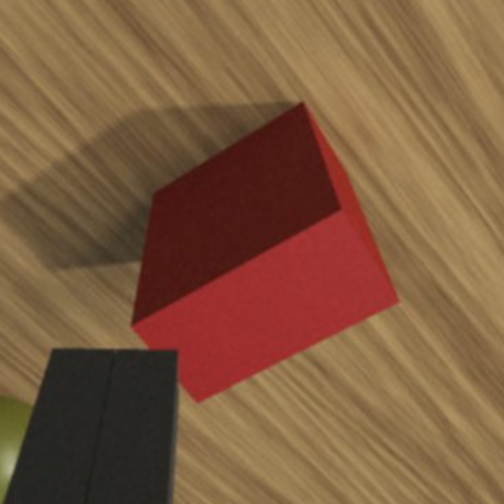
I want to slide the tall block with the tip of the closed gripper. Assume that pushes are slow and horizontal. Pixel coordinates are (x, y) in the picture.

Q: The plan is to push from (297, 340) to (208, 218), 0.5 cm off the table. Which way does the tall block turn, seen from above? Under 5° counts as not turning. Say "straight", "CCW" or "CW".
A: CW
